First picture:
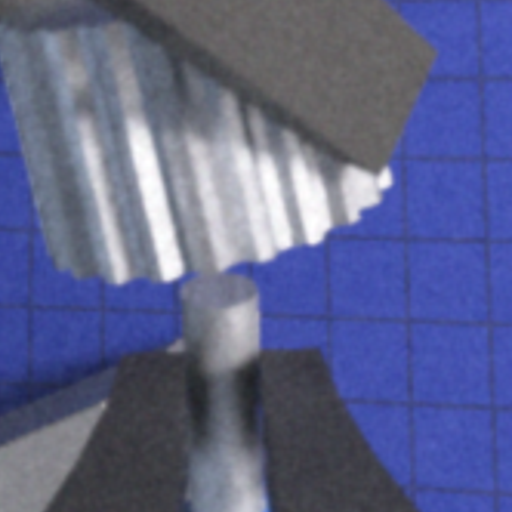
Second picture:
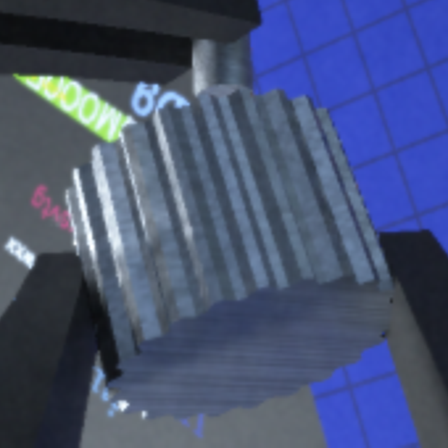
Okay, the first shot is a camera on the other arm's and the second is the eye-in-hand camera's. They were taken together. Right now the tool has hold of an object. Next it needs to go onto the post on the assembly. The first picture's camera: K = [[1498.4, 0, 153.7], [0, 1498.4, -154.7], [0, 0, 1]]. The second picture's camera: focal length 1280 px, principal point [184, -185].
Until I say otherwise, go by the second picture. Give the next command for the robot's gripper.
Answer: Tilt the object's rear end 12° left and 4° away from the camera, pivoting on its leading end. Shift the object 3.4 mm right and 2.7 mm away from the camera. Then push it straight on.
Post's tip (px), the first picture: [219, 290]
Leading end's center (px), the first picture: [218, 210]
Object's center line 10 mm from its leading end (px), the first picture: [196, 116]
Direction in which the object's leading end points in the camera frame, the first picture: [0.23, 0.97, 0.06]
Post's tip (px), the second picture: [224, 98]
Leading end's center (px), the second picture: [202, 168]
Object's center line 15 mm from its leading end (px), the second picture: [235, 279]
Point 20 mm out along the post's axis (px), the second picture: [234, 245]
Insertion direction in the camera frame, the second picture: [-0.04, -0.77, 0.63]
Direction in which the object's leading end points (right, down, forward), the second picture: [-0.25, -0.70, 0.67]
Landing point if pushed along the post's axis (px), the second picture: [198, 90]
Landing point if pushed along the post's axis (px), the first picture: [222, 310]
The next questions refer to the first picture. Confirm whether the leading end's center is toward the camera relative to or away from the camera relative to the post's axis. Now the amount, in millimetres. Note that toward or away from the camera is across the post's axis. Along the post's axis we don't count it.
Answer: 4.3 mm toward
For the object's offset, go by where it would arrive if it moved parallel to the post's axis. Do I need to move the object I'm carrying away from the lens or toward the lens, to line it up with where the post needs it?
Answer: I need to move it away from the lens.
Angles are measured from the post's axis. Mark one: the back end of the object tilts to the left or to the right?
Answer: left
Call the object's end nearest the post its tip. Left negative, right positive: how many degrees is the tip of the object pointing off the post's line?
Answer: 11°
